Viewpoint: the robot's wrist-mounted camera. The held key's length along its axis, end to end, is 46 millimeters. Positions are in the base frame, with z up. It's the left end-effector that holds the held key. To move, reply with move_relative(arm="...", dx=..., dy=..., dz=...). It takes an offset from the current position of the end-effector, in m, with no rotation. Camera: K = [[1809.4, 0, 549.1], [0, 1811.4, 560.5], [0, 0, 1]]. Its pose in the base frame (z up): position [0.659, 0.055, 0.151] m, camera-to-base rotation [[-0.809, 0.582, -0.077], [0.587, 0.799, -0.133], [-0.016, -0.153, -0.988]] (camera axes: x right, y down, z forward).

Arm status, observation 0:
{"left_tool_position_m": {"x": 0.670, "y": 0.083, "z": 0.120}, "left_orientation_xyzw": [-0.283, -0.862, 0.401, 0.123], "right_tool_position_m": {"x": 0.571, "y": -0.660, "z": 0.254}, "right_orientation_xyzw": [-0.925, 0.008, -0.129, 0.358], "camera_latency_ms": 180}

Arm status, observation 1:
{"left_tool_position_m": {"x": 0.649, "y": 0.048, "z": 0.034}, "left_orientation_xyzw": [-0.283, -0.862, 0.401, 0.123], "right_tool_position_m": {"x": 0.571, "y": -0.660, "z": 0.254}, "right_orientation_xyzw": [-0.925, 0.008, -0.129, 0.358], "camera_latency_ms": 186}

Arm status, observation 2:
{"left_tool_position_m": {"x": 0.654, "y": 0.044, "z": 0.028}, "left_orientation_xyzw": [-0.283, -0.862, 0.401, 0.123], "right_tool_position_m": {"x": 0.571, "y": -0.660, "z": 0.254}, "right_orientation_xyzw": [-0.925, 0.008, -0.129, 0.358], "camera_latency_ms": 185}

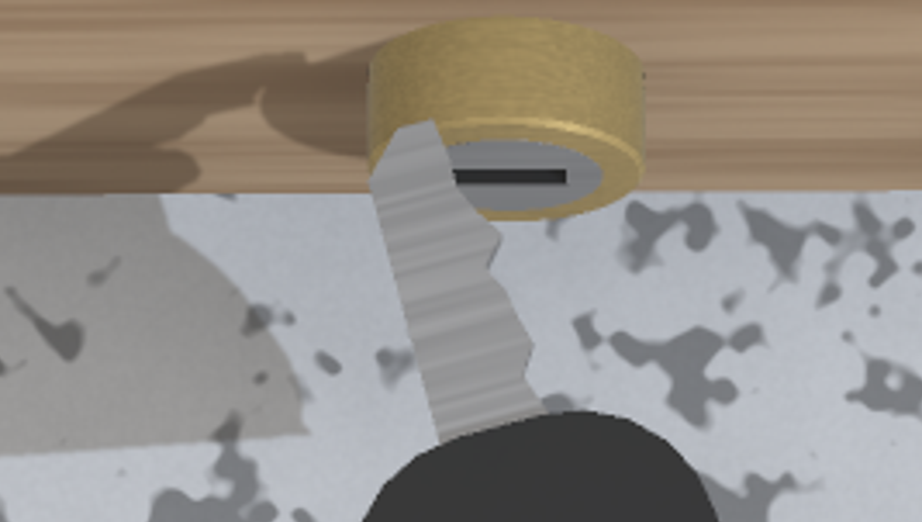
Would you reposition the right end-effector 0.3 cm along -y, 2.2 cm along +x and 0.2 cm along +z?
move_relative(arm="right", dx=0.022, dy=-0.003, dz=0.002)
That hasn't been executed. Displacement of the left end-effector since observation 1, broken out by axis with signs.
{"x": 0.005, "y": -0.004, "z": -0.006}
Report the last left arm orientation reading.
[-0.283, -0.862, 0.401, 0.123]
